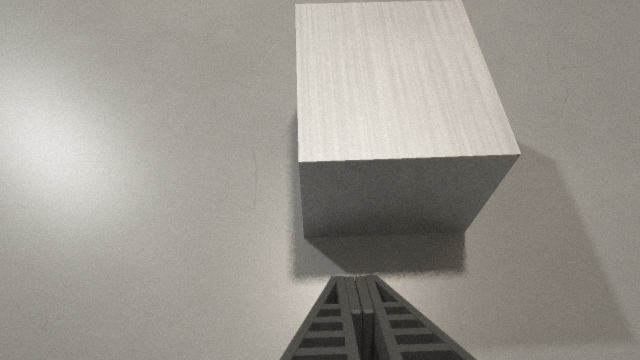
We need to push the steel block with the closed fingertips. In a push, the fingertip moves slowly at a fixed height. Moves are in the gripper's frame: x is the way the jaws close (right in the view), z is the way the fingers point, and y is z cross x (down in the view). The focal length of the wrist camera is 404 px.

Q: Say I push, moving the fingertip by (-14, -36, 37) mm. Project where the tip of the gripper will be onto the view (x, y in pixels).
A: (297, 140)

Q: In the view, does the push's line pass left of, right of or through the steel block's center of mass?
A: Left of it

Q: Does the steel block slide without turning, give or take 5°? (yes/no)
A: no

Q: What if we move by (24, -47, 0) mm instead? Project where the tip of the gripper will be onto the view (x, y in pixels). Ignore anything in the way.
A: (461, 106)

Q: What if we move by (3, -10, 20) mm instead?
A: (356, 235)

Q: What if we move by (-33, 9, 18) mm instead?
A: (236, 299)
